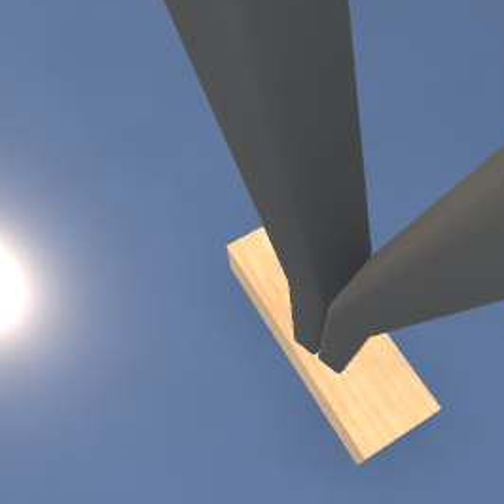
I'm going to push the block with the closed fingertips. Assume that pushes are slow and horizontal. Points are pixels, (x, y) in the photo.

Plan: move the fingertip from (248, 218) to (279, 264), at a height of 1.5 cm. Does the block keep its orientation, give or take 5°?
Yes
